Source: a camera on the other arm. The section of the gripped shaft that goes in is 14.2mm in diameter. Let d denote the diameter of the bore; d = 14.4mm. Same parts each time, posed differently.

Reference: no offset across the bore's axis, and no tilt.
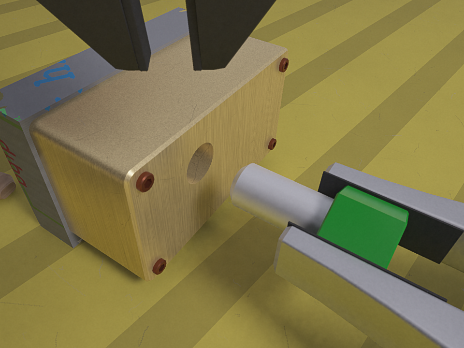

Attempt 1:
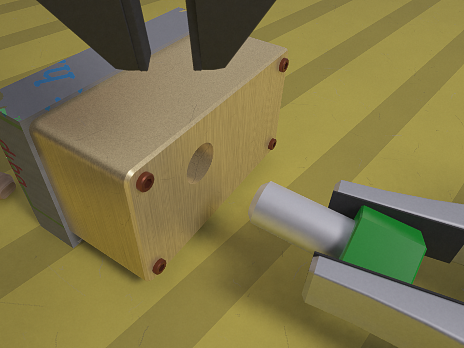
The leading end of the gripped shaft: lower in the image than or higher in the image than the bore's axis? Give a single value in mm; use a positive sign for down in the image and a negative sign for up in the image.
2.6
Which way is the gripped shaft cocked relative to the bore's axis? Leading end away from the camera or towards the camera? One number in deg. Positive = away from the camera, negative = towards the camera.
-7
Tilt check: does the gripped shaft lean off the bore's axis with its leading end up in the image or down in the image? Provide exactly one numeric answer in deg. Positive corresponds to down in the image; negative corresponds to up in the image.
0
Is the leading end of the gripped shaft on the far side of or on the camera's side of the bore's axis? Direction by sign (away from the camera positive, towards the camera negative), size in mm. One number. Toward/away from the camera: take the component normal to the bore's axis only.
3.2
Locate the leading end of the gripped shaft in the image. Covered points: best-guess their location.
(255, 199)
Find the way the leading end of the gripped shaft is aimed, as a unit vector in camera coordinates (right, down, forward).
[-0.87, -0.42, 0.26]

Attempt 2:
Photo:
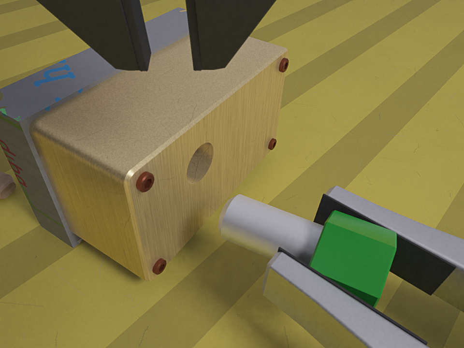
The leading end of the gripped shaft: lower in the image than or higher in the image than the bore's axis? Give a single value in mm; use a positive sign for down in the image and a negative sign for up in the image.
10.4
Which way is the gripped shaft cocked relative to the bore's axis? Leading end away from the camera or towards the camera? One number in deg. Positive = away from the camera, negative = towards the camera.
-2
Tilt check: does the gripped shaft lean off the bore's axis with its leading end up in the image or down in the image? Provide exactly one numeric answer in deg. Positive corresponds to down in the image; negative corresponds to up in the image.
5
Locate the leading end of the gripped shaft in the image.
(226, 214)
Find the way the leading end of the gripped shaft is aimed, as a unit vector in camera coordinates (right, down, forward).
[-0.89, -0.32, 0.34]

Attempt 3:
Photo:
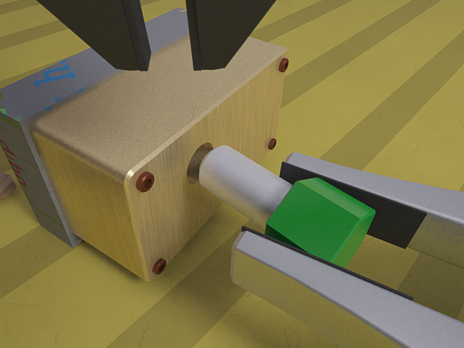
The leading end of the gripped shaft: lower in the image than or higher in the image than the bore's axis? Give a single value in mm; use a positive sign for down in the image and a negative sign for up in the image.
-1.5
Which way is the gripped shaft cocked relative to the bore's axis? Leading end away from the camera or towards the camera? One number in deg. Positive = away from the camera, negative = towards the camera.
7
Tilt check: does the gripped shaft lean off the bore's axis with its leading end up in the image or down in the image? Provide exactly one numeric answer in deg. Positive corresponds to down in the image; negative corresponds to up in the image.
-7
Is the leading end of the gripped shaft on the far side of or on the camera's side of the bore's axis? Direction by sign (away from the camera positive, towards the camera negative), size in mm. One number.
-5.4
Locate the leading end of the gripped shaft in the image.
(211, 163)
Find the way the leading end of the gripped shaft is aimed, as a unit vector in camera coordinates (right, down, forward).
[-0.74, -0.48, 0.48]

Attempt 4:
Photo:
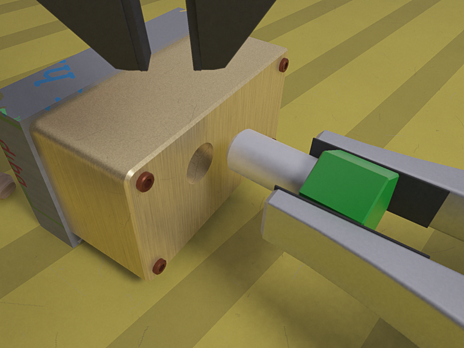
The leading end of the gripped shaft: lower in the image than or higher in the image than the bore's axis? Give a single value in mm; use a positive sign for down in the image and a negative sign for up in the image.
-9.4
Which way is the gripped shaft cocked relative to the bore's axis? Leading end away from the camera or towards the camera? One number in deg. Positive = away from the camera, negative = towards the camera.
7
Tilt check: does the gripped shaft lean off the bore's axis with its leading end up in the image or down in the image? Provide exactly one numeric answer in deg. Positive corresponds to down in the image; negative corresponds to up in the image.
-2
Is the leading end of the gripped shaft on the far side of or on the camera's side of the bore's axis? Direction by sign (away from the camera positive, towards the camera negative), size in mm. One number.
2.8
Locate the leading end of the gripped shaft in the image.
(236, 147)
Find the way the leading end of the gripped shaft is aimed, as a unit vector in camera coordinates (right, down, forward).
[-0.77, -0.41, 0.49]

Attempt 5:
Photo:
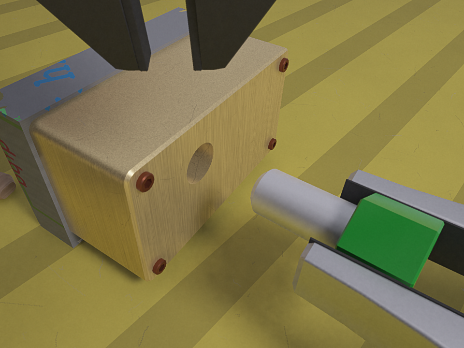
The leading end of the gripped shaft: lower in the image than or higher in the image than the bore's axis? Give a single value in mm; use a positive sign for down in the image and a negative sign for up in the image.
-1.1
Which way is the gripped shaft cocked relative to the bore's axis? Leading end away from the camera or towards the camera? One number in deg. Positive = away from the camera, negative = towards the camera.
8
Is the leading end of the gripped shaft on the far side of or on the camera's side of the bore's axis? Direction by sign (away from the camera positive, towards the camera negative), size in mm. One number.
-1.1
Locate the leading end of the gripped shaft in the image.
(260, 188)
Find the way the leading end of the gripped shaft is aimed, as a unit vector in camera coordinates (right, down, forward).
[-0.78, -0.39, 0.50]

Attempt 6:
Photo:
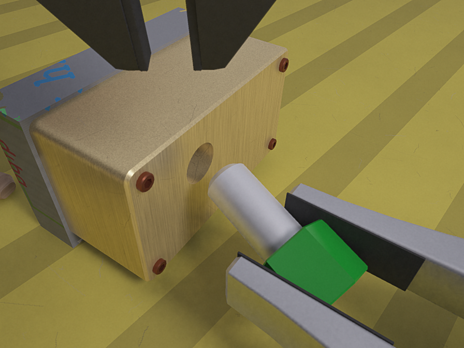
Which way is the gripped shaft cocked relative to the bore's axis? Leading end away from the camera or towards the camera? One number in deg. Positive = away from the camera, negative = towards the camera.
0
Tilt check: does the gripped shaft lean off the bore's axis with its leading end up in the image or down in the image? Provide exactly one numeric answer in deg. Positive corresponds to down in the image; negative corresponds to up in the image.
-21
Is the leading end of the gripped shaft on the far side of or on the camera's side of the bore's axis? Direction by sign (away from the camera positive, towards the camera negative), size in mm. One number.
-2.9
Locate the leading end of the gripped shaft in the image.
(222, 176)
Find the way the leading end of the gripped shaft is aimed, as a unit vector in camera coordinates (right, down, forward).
[-0.63, -0.69, 0.35]

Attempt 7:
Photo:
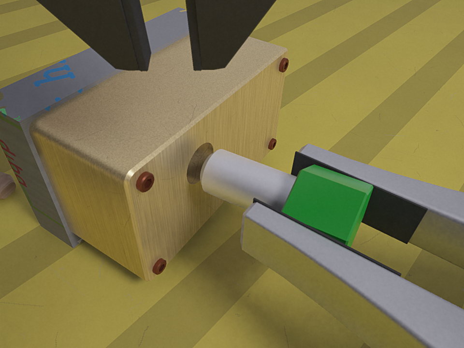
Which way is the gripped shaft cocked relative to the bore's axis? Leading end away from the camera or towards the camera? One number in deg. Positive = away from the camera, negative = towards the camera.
1
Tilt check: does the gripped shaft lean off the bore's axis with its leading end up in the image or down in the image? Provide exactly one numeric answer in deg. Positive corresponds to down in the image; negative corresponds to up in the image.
3
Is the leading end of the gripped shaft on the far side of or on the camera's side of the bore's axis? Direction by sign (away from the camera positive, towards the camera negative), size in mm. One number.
-1.9
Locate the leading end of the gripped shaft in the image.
(209, 168)
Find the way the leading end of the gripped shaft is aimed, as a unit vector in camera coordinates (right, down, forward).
[-0.86, -0.34, 0.38]
